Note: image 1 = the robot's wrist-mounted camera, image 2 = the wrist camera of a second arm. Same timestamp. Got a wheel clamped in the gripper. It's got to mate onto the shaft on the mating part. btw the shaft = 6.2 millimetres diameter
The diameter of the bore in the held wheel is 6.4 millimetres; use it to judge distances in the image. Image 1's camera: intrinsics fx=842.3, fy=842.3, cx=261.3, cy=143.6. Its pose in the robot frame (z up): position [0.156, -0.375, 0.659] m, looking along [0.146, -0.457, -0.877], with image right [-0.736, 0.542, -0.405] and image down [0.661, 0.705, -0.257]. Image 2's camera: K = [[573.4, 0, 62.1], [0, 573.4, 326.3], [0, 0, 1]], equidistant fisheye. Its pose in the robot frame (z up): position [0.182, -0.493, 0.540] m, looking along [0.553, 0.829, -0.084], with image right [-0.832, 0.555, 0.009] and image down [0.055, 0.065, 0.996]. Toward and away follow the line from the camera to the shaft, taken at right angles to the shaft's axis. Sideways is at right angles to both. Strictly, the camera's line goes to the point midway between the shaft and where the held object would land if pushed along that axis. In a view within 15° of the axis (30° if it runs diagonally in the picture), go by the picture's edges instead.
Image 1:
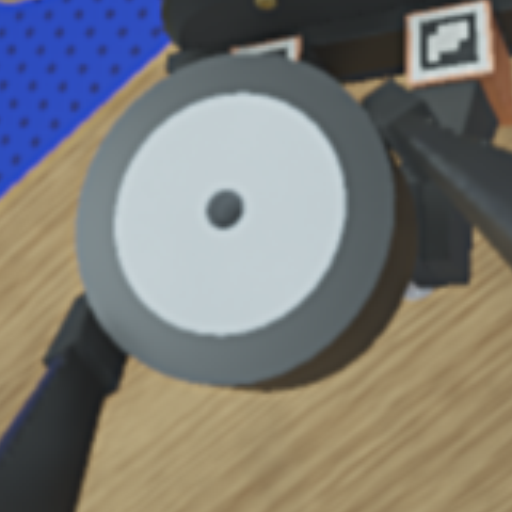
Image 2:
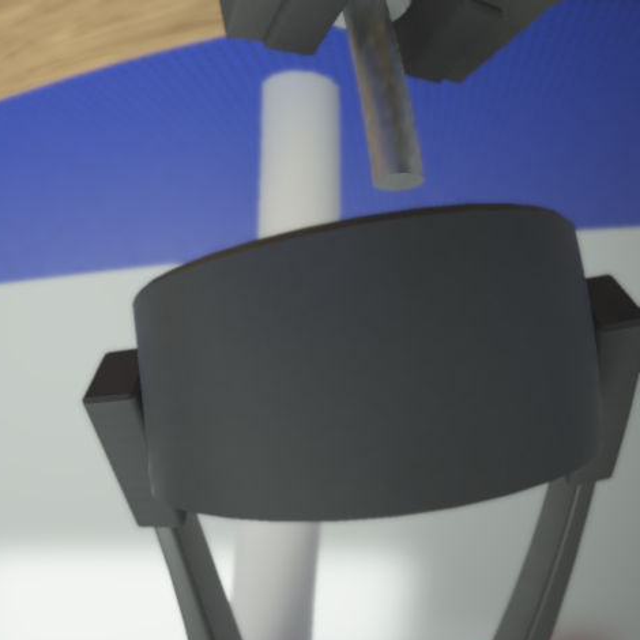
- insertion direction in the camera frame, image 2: [0.01, -1.00, 0.09]
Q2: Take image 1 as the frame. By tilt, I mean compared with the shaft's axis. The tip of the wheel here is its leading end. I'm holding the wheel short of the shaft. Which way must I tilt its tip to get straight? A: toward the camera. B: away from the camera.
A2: A
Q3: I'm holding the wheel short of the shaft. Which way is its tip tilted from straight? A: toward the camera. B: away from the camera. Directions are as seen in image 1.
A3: B
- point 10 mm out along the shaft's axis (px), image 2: x=407, y=268
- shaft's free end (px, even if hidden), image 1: x=320, y=229
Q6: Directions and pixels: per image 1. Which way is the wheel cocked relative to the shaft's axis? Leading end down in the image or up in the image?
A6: down
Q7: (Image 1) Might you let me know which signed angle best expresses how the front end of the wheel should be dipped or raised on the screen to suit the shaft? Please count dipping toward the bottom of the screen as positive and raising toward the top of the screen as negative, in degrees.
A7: -5°
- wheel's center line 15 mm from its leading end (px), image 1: x=238, y=218
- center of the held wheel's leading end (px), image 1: x=269, y=238
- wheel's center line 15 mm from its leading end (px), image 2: x=373, y=407
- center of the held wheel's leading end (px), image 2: x=355, y=271
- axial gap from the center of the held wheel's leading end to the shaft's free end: 10 mm
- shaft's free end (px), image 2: x=398, y=182
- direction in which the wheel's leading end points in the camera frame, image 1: [0.33, 0.31, 0.89]
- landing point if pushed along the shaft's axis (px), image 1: x=293, y=247
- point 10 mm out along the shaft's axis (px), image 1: x=299, y=219
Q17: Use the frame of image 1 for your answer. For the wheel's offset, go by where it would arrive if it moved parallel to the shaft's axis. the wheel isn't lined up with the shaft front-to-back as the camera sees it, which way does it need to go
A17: forward, toward the camera
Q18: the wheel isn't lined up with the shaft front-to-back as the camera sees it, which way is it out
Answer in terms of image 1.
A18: back, away from the camera
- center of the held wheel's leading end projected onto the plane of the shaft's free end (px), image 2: x=347, y=184
